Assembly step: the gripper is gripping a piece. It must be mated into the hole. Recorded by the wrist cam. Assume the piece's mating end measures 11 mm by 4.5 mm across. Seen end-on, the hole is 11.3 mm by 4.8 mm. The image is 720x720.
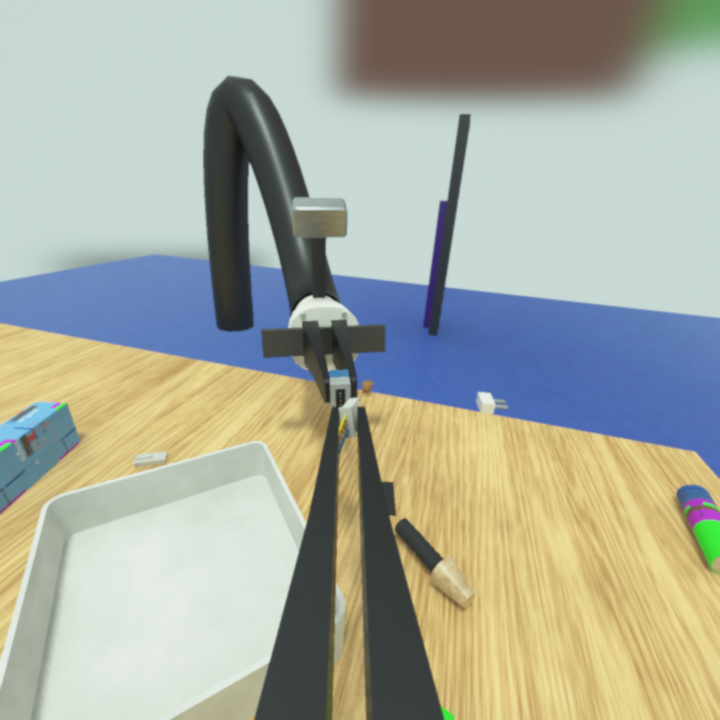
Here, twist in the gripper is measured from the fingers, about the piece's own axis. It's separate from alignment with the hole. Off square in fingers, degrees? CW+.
-10°

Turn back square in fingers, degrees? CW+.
+10°

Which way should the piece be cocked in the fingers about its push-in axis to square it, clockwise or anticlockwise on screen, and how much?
clockwise, 10°

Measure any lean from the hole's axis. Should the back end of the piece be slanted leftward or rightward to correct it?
It should be slanted rightward.

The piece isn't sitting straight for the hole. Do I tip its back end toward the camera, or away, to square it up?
Away

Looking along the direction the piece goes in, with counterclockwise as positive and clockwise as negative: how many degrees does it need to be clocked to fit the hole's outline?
-9°

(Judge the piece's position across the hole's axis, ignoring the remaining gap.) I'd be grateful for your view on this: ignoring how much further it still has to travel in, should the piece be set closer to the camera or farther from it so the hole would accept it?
closer

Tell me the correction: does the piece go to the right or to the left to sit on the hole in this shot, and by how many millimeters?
To the left, 6.8 millimeters

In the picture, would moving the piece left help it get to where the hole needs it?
Yes

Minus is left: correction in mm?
-6.8 mm
